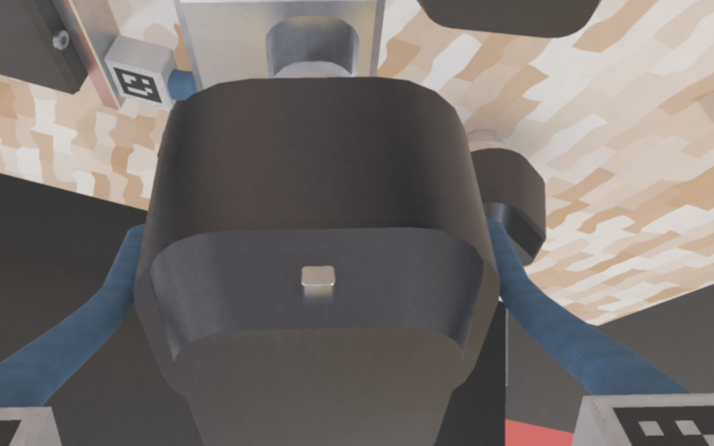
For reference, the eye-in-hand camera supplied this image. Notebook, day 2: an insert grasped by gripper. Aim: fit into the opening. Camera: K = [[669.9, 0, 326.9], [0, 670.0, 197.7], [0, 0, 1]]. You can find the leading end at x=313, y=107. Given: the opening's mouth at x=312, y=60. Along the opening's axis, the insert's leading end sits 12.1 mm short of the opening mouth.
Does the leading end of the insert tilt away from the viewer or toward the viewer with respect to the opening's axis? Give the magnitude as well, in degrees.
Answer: Away, 13°

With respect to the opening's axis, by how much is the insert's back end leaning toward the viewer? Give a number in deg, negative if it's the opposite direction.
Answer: 13

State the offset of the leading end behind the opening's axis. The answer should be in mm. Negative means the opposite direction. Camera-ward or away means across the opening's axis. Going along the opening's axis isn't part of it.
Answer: 0

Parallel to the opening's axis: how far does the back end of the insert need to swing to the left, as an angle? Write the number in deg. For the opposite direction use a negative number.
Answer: 0

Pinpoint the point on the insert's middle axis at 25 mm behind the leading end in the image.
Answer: x=315, y=201

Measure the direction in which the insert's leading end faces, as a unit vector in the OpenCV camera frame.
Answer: [-0.03, -0.76, 0.65]

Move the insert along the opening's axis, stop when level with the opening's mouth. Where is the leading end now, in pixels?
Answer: x=312, y=60

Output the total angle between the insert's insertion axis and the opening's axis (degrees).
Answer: 13°
